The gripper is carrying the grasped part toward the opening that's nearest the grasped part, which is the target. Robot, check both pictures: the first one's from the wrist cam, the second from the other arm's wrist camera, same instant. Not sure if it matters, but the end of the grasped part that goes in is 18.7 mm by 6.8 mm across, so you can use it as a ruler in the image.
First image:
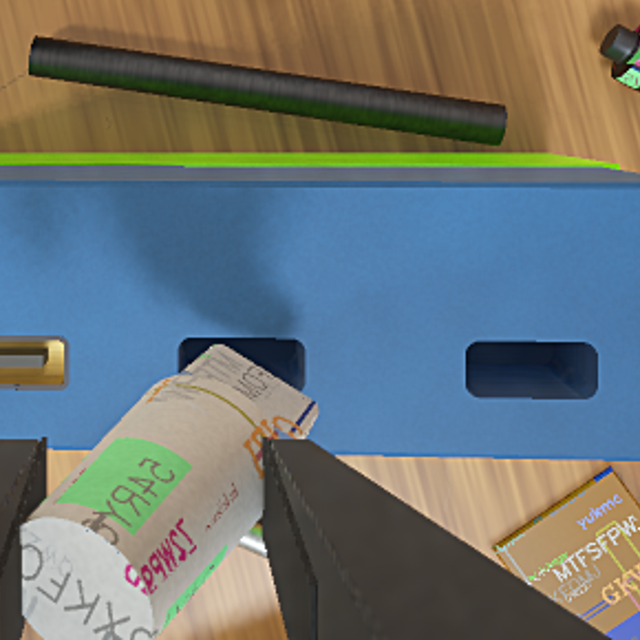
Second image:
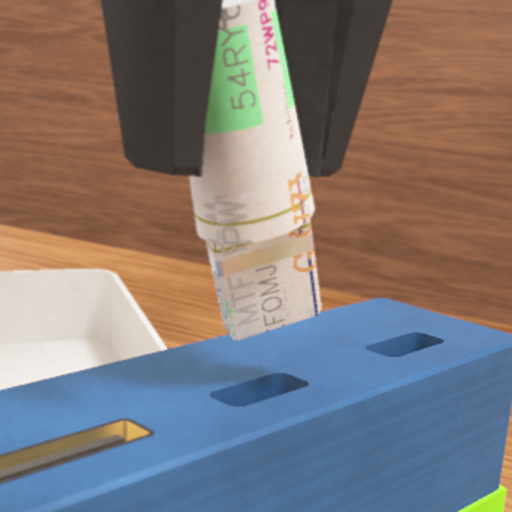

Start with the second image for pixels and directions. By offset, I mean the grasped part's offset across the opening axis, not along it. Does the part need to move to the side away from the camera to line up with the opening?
No

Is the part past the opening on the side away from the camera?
Yes

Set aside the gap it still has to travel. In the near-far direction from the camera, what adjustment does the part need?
Move it nearer the camera.

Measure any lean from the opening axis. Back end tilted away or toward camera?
toward

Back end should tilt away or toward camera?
away

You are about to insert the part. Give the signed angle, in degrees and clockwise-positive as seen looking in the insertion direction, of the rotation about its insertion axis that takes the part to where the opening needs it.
-26°

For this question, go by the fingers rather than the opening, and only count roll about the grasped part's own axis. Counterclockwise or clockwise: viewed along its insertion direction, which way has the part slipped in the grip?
It has slipped clockwise in the grip.

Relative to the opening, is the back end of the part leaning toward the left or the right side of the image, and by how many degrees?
Toward the left side, 11 degrees

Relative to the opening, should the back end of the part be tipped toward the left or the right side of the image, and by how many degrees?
Toward the right side, 11 degrees

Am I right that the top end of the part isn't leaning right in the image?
Yes

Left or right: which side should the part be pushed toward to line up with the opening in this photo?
left
